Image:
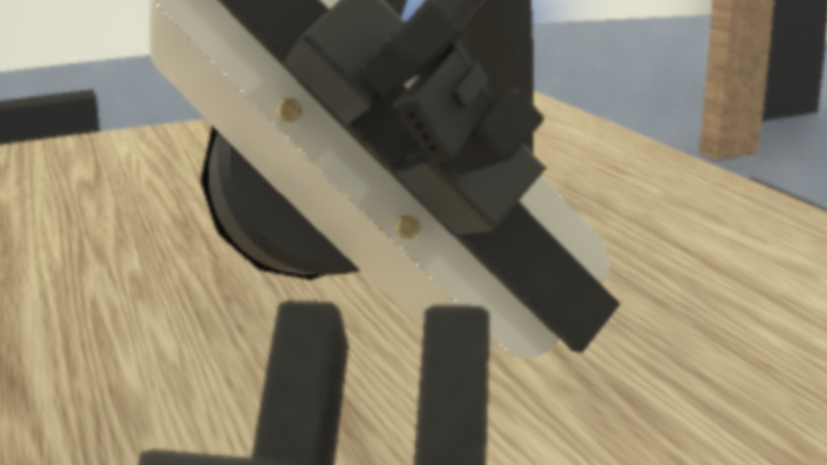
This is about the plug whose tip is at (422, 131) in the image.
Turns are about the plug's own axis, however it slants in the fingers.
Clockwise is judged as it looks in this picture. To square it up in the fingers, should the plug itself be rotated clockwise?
no
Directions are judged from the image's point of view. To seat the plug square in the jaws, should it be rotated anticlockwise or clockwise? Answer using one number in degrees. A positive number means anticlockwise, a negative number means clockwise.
15.3
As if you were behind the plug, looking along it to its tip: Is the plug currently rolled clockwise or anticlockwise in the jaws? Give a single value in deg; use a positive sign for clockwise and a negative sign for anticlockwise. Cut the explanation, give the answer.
-15.3
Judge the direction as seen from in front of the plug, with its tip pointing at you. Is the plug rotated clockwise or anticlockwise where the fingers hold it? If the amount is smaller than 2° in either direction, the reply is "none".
clockwise
